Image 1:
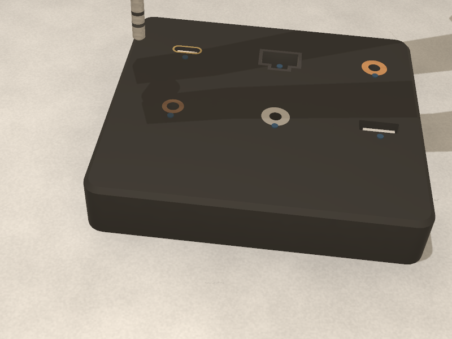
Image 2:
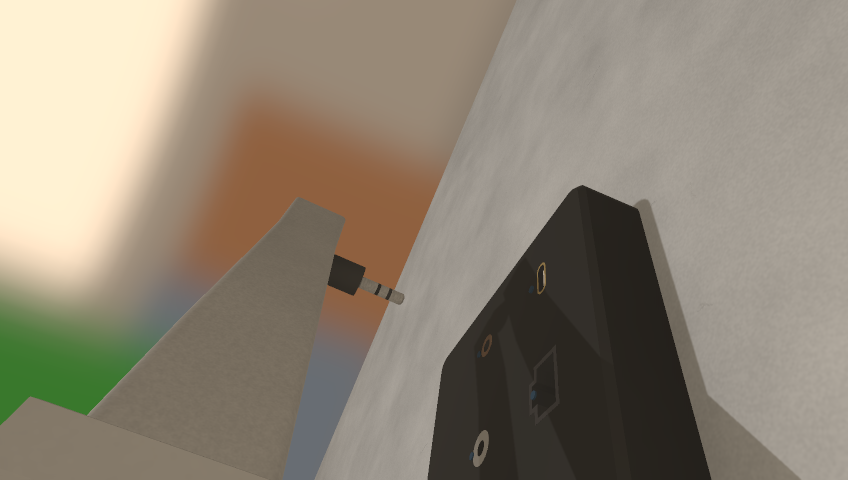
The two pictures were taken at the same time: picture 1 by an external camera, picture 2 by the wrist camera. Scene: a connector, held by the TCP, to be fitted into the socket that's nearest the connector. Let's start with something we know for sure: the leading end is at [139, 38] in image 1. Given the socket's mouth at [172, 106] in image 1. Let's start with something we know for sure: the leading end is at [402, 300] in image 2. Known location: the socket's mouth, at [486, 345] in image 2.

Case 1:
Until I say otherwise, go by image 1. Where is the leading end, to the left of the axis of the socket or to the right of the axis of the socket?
Left

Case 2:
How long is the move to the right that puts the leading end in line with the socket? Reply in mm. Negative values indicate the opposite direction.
9.3

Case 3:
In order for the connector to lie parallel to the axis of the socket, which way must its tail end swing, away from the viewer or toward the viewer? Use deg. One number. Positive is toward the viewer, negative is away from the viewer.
3

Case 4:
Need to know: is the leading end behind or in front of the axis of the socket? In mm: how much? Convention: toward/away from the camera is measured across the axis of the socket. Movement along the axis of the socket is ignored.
2.1 mm in front
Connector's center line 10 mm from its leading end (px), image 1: [137, 5]
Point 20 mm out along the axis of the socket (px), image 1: [172, 51]
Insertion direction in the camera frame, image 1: [-0.05, 0.72, 0.69]
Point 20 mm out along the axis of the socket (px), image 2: [422, 321]
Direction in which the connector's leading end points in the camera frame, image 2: [0.90, 0.40, 0.17]
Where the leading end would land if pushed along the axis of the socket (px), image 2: [482, 330]
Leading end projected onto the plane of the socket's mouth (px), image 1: [142, 111]
